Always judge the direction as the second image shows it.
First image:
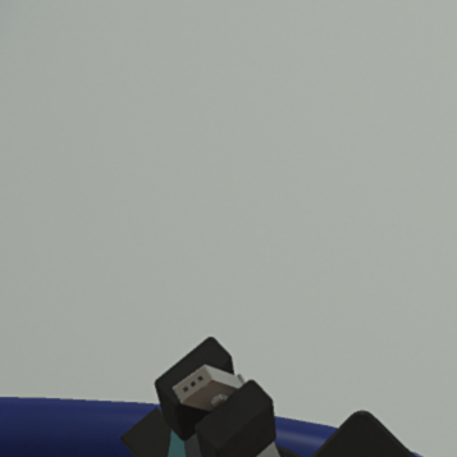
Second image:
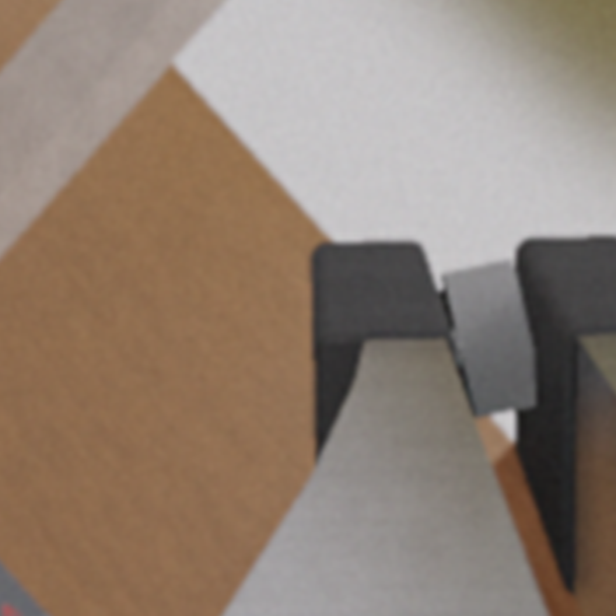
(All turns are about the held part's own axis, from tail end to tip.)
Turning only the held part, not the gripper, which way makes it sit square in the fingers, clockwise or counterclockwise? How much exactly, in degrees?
11 deg clockwise
